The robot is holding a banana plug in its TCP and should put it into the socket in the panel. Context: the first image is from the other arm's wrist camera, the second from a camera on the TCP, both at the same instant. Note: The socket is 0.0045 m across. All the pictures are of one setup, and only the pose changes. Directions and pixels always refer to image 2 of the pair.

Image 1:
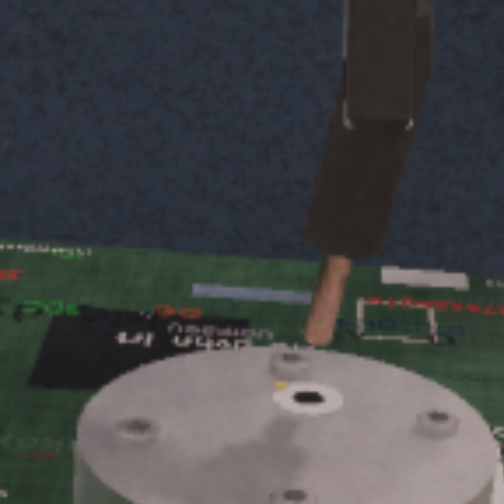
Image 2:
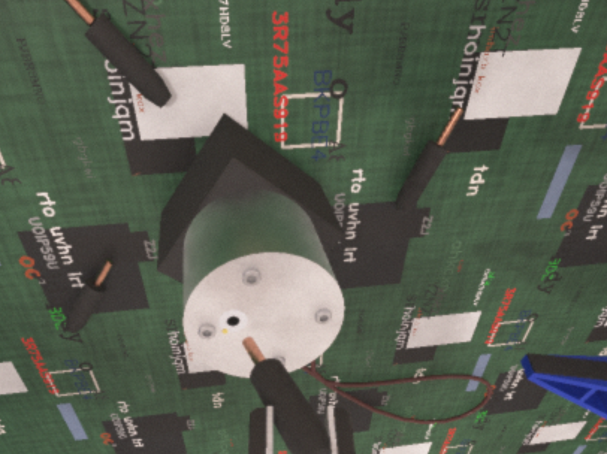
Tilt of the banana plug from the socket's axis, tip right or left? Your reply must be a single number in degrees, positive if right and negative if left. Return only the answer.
-14
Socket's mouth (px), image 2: [233, 321]

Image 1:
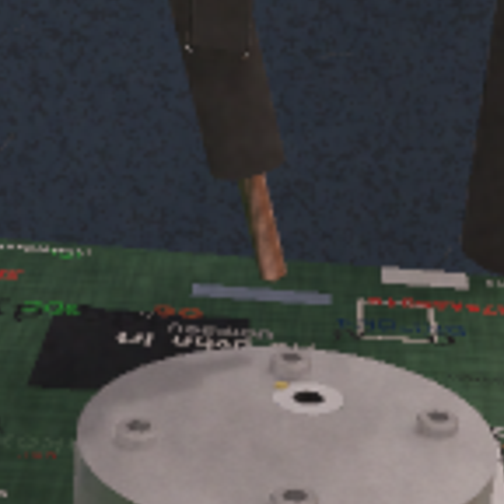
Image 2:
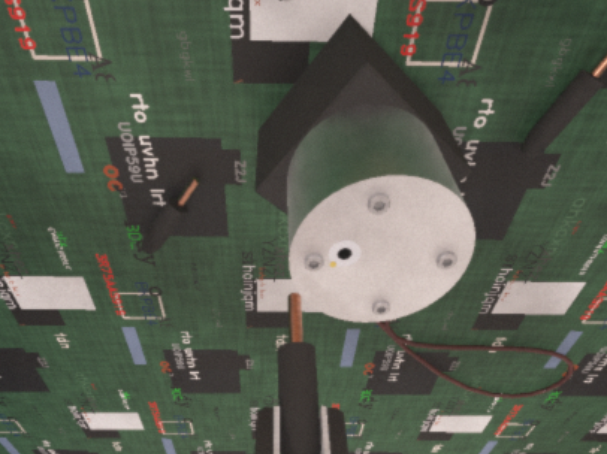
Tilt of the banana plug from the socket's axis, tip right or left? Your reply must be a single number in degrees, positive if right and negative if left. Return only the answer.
1
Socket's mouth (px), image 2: [344, 253]

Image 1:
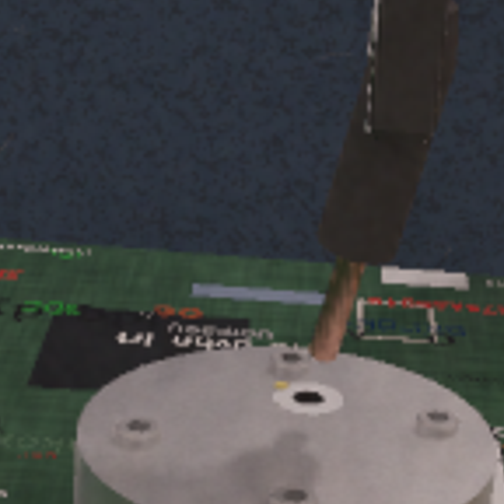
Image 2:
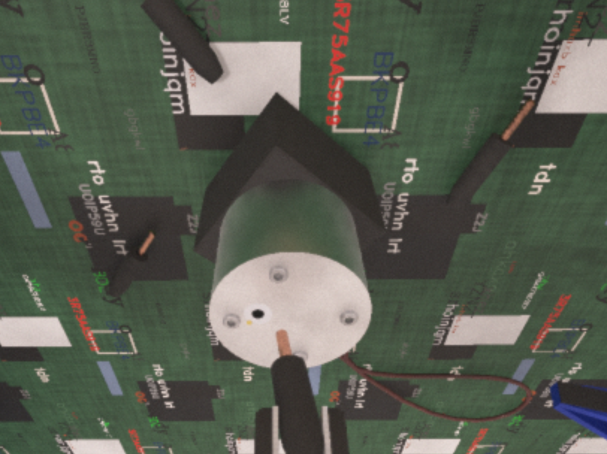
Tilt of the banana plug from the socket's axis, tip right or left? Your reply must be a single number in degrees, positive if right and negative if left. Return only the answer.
-6
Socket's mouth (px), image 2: [257, 314]
